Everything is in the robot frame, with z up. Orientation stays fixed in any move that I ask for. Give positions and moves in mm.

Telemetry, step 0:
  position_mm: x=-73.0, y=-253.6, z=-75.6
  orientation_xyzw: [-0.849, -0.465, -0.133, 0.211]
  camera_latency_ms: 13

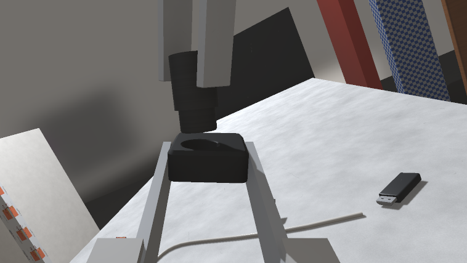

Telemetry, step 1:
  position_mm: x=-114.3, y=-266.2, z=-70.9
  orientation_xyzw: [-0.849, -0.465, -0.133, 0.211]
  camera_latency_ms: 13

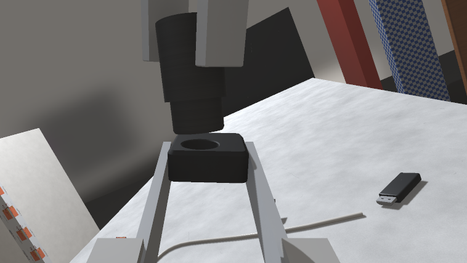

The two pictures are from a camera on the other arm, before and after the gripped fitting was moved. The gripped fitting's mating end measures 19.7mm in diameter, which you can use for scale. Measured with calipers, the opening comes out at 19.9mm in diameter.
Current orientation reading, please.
[-0.849, -0.465, -0.133, 0.211]
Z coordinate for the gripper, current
-70.9 mm
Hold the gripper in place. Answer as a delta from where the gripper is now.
x=0.0, y=0.0, z=0.0
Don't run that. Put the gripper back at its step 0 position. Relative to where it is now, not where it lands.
x=41.3, y=12.6, z=-4.7
